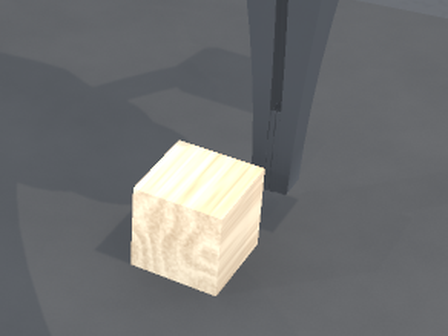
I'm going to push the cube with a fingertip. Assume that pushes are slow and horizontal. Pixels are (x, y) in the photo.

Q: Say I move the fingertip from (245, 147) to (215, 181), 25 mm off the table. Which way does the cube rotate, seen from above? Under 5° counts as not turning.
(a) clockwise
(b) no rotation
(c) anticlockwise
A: b
